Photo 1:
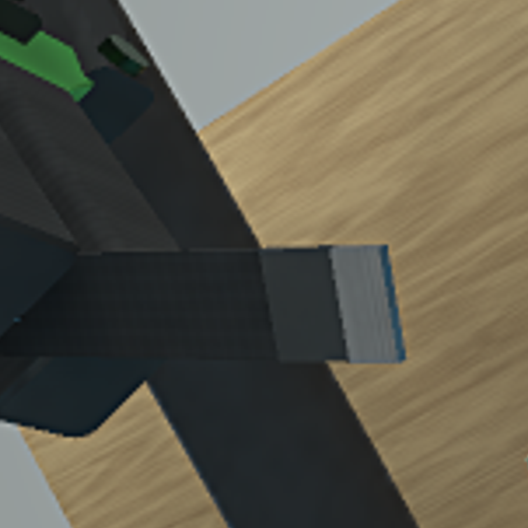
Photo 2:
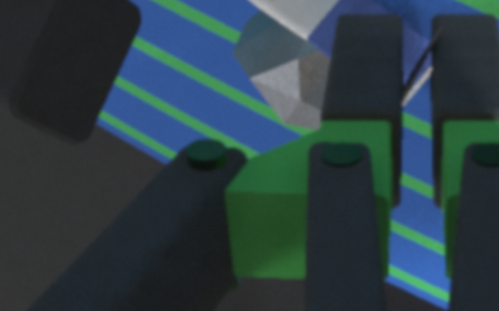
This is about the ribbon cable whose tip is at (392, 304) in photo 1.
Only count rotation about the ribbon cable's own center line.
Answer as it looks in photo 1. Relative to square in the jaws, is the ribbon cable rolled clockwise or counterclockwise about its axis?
counterclockwise
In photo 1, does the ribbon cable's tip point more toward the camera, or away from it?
toward
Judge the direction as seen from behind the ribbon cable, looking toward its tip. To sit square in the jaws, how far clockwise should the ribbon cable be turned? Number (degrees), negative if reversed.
-31.5
